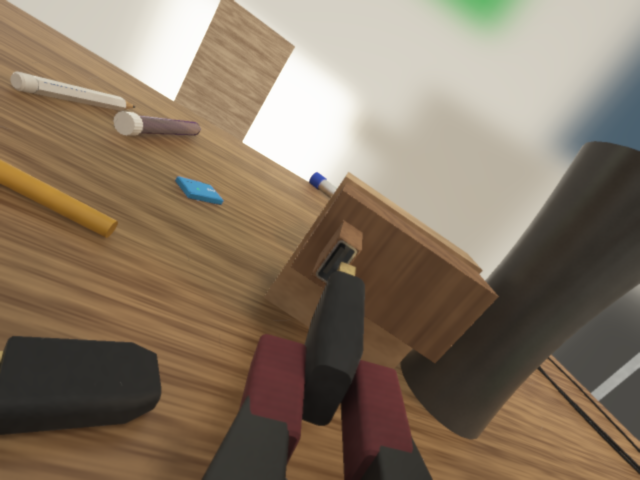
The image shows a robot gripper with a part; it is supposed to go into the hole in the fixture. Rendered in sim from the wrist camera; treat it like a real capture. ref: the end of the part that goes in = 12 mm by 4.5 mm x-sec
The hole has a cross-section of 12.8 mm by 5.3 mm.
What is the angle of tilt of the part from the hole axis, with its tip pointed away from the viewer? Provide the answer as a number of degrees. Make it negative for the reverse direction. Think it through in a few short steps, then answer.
Tip at (341, 281)
30 mm back along its center line: (329, 350)
If it were straight, that would be at (330, 338)
The difference has a component of 12.5 px away from the viewer
At about 4.24 px/mm, that's 12.5 / 4.24 = 2.9 mm
Its back end leans asin(2.9 / 30) = 6° that way, so its tip points toward the viewer
Answer: -6
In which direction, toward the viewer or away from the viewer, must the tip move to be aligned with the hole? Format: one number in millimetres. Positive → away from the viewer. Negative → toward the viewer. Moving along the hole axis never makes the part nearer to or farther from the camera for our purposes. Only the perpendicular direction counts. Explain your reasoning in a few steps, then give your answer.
Tip at (341, 281), hole at (335, 263)
Gap along the axis ≈ 3.8 mm
Pushed straight in, it lands at (341, 276)
Its miss has a component of 11.8 px away from the viewer
Scale that way ≈ 3.15 px/mm
Offset = 11.8 / 3.15 = 3.7 mm
Answer: -3.7
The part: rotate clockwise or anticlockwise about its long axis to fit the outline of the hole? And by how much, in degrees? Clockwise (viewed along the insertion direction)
clockwise, 13°
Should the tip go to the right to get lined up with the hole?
no
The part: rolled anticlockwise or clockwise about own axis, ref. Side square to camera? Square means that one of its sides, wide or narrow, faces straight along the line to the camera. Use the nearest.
clockwise
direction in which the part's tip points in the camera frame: [0.13, -0.37, 0.92]
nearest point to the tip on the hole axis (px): (334, 267)
